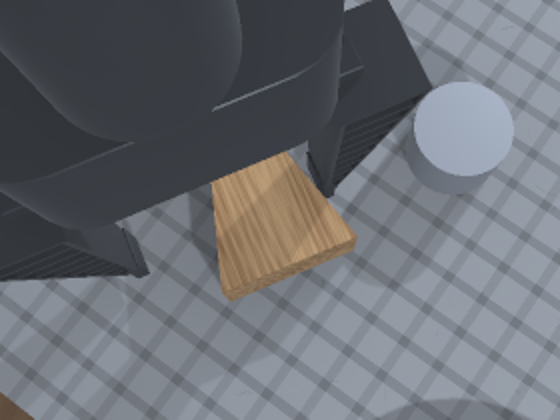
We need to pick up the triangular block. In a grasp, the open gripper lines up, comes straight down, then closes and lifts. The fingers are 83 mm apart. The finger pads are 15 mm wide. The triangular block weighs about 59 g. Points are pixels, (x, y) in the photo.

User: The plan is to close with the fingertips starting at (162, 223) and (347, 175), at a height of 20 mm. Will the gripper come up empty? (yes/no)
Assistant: no
